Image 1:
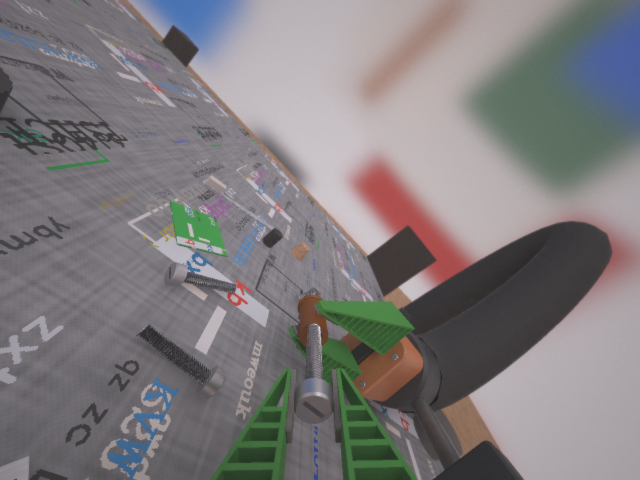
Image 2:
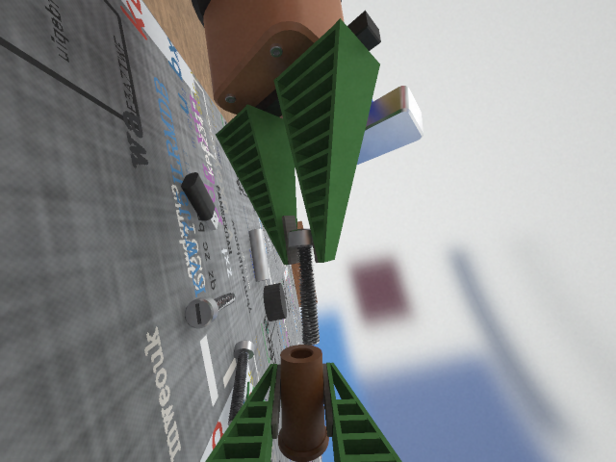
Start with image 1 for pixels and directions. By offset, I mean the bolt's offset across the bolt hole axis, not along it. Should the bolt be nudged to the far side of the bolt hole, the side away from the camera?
Yes
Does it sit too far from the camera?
No.
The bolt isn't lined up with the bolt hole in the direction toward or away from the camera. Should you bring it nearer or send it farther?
Farther
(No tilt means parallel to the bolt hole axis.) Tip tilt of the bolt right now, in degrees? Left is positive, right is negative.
-3°
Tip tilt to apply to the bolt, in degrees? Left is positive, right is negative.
+3°
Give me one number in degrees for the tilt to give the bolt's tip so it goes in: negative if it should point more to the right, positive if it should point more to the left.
+3°
